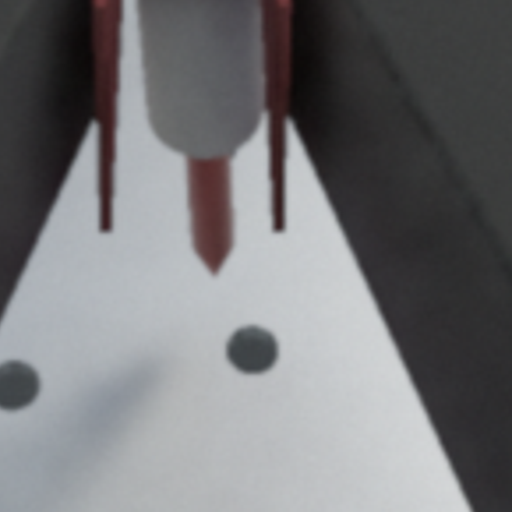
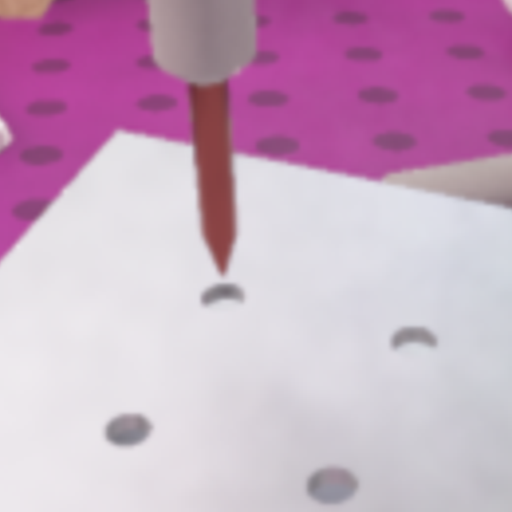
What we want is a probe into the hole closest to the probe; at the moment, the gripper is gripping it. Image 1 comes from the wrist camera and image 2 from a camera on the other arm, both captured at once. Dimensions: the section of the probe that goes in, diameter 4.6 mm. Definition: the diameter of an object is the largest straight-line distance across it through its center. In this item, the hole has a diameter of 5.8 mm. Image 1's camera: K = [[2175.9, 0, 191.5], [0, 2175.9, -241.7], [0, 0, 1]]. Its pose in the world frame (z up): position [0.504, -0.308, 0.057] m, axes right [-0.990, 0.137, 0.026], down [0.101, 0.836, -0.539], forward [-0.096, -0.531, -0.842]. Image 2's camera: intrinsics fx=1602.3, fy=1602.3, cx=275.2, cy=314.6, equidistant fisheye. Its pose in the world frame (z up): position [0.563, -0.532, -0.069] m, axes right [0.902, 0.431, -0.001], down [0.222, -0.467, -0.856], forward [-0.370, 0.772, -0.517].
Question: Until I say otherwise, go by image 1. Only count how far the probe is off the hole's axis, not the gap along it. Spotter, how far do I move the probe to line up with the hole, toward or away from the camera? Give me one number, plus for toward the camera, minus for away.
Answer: +4.4 mm
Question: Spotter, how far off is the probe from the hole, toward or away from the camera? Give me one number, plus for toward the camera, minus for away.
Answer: -4.4 mm
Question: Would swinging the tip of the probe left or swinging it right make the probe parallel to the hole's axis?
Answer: left
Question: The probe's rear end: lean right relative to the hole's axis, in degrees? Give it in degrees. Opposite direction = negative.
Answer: -2.1
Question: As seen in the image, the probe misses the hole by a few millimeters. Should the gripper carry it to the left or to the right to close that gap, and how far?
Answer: To the right, 4.2 mm
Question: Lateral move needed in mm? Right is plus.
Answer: 4.2 mm
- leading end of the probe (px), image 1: (214,274)
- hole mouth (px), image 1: (252,349)
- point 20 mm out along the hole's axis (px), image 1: (256,255)
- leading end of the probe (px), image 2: (223,276)
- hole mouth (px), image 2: (222,297)
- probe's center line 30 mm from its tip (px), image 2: (206,64)
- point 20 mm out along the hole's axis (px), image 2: (207,166)
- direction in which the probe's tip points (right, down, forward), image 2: [0.04, 0.75, 0.66]
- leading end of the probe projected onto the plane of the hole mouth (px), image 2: (229,327)
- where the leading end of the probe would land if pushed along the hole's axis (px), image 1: (214,311)
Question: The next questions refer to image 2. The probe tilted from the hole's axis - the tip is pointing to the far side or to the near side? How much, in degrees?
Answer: far side, 1.3 degrees
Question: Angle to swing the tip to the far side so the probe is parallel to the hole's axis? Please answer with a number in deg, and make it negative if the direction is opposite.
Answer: -1.3
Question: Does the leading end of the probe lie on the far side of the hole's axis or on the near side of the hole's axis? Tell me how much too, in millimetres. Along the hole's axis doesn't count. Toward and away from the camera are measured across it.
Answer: near side, 6.1 mm
